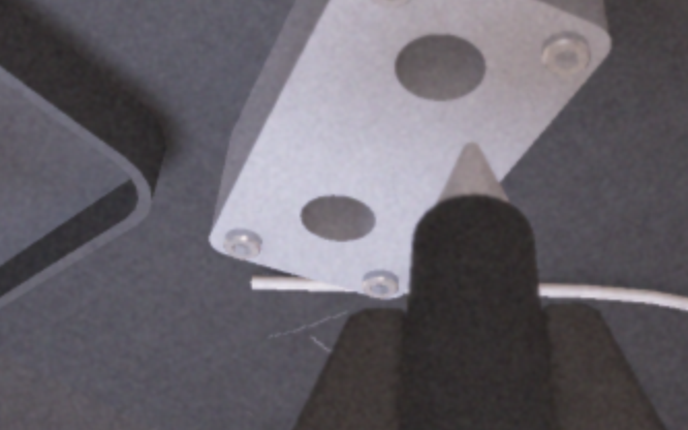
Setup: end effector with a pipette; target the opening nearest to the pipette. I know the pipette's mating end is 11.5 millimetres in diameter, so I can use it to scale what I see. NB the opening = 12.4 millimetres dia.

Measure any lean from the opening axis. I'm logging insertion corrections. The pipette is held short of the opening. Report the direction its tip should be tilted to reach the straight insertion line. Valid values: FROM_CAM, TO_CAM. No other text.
TO_CAM
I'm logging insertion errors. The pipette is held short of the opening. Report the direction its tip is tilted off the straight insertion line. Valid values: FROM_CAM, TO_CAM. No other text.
FROM_CAM
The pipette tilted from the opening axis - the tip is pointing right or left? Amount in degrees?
0°
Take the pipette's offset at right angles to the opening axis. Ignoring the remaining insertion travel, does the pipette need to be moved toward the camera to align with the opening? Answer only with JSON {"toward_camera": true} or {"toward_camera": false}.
{"toward_camera": true}
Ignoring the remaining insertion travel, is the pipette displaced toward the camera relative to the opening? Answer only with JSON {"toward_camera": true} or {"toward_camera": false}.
{"toward_camera": false}
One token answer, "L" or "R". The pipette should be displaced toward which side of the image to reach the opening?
L
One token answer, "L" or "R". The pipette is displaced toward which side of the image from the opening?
R
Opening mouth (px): (440, 68)
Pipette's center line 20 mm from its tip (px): (473, 243)
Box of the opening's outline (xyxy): [394, 33, 485, 100]
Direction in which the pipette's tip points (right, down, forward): [-0.01, -0.53, 0.85]
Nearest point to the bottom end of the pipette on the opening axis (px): (439, 126)
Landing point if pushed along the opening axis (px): (470, 91)
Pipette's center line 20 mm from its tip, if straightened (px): (474, 277)
